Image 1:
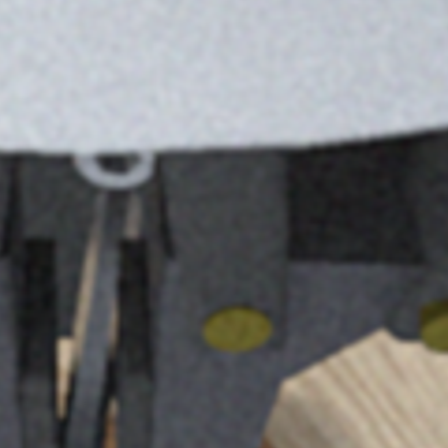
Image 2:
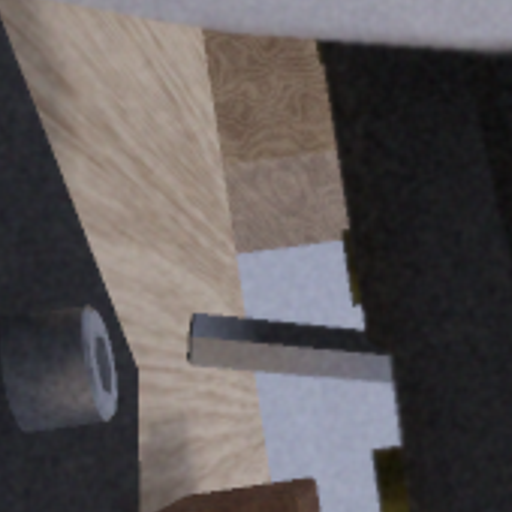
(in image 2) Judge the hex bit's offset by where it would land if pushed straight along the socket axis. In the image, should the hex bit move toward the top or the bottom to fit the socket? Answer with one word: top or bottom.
bottom
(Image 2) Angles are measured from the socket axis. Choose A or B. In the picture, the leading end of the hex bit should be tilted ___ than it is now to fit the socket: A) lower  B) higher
A
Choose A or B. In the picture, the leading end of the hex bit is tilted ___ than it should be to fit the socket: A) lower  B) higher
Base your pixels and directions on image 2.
B
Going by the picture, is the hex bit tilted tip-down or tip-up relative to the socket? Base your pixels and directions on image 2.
tip-up
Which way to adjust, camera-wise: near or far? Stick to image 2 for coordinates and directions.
Far.
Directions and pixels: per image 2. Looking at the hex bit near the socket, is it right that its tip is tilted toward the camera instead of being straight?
Yes
